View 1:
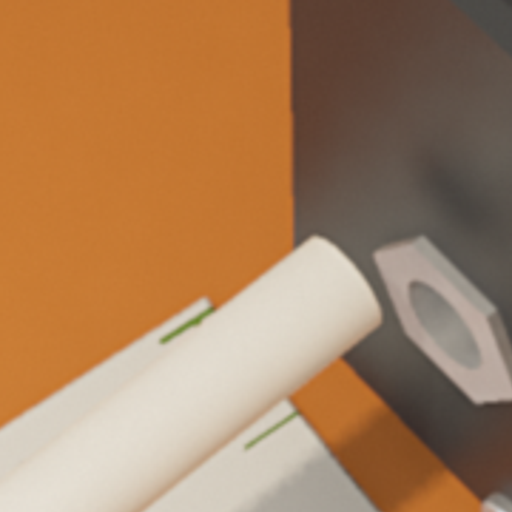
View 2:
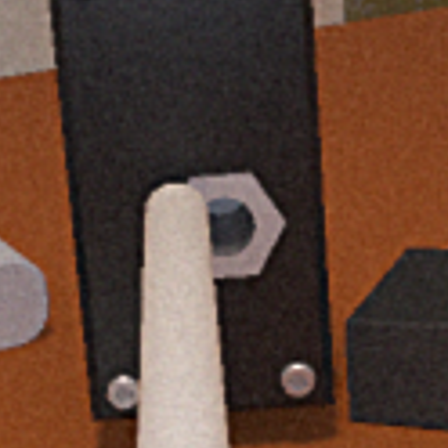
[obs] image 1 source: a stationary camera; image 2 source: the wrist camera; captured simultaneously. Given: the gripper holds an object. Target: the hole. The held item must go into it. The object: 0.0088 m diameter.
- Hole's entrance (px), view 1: (444, 325)
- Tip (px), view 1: (345, 281)
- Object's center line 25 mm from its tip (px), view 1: (100, 473)
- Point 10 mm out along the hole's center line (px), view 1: (351, 397)
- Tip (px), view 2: (176, 213)
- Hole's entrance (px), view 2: (224, 227)
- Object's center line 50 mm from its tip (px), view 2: (180, 352)
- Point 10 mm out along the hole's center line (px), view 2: (227, 247)
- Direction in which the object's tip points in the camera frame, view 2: [0.04, -0.33, 0.94]
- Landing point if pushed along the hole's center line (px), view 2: (176, 203)
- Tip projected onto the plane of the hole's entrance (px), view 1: (391, 246)
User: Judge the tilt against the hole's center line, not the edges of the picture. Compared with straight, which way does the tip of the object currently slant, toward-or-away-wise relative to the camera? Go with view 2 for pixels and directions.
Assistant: Toward the camera
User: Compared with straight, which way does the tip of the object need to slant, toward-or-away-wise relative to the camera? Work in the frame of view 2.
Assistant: Away from the camera
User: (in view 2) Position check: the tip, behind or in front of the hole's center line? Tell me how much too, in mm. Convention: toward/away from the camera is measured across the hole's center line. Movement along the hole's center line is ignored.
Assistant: In front, 4.0 mm
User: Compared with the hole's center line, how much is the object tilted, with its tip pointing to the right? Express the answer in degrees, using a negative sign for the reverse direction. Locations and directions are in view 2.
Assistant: 0
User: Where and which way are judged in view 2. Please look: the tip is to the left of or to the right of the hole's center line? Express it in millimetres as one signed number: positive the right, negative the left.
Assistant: -6.7
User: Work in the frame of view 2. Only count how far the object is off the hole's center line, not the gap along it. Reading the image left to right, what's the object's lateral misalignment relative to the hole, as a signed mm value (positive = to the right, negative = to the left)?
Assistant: -6.7 mm
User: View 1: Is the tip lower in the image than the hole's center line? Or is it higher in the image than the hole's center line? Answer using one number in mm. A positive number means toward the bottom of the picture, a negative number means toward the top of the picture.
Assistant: -7.7
